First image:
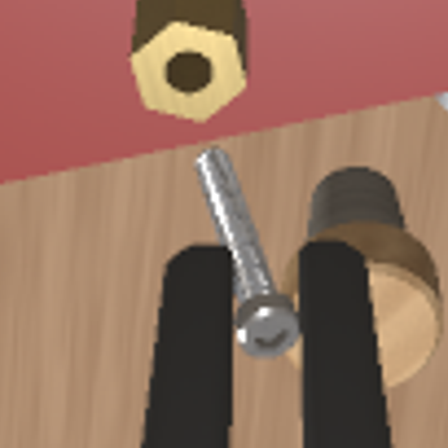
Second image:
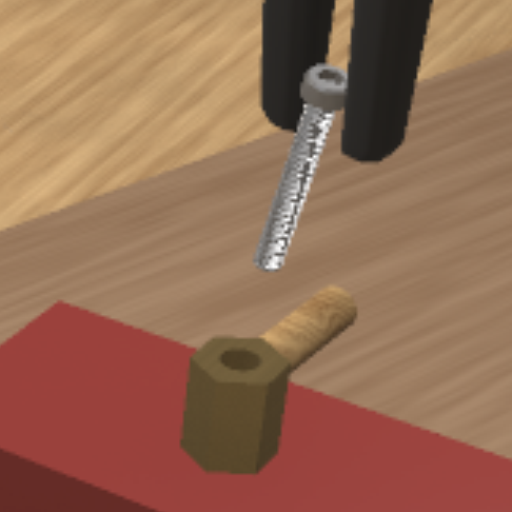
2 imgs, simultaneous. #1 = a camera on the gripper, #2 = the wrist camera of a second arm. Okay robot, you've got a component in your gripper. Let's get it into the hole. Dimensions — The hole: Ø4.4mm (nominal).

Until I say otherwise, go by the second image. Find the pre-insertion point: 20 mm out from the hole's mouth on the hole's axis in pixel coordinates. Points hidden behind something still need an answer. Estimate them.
(262, 187)

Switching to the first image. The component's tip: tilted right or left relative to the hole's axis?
Left

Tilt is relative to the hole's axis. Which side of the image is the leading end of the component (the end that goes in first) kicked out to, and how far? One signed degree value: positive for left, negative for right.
12°

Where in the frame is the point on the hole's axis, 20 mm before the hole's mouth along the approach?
(179, 206)

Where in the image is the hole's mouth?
(188, 72)

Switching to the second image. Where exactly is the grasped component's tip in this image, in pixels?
(267, 263)

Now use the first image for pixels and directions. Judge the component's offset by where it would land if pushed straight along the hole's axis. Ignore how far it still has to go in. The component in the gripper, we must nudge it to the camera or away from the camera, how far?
To the camera, 1 mm.

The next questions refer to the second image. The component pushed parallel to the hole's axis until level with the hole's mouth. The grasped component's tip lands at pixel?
(252, 371)

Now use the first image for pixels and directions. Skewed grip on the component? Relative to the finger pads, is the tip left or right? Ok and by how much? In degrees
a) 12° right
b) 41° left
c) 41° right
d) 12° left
d

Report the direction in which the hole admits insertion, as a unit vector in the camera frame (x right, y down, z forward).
[-0.11, -0.41, 0.90]

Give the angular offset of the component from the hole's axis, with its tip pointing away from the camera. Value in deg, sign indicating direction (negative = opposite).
0

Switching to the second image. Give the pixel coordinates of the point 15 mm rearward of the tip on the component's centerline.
(309, 141)

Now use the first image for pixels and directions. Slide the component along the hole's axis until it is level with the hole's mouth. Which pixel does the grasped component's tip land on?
(216, 80)

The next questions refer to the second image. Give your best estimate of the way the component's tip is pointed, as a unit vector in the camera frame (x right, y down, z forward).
[-0.13, 0.67, 0.73]

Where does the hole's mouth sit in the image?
(240, 359)

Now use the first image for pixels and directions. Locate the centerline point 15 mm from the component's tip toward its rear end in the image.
(250, 274)

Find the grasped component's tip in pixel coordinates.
(212, 161)
